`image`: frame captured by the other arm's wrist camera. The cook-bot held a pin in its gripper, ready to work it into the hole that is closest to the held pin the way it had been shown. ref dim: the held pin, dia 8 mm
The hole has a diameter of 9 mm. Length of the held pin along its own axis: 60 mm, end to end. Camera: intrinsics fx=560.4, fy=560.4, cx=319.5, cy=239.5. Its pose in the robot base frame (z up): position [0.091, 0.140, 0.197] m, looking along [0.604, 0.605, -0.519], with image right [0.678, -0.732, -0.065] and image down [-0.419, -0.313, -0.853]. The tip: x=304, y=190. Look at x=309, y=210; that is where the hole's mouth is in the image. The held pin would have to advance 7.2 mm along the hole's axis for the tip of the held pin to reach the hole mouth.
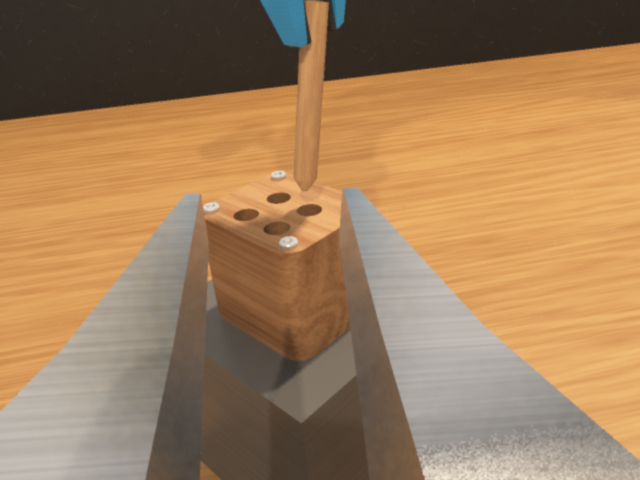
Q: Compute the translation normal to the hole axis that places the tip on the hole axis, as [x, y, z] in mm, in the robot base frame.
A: [0.1, -1.6, 0.0]
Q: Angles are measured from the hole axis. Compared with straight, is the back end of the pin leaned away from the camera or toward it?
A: Away from the camera
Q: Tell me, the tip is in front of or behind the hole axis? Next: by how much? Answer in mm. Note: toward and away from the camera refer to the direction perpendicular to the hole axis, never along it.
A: Behind, 1.1 mm
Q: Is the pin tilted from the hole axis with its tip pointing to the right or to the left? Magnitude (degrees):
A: Left, 8°
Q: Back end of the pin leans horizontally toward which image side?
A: Right
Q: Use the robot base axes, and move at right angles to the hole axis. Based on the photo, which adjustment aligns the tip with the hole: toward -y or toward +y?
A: -y
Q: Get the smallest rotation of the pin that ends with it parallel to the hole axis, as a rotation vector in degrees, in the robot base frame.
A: [-3, -8, 0]
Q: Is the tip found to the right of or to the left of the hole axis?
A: Left
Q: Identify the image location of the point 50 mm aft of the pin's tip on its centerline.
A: x=313, y=37
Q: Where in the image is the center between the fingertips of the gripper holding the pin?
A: x=315, y=36
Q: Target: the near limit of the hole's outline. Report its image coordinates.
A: x=309, y=216
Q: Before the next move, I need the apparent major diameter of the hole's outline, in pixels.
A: 26 px
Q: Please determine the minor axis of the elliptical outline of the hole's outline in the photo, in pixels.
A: 12 px
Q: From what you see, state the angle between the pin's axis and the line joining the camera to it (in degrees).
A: 67°
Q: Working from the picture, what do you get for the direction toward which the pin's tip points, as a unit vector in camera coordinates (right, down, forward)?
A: [-0.07, 0.88, 0.46]
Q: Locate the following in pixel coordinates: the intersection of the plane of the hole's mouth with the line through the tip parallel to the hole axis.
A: x=306, y=208
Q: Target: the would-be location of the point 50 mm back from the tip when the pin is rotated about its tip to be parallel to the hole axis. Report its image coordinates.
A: x=291, y=39
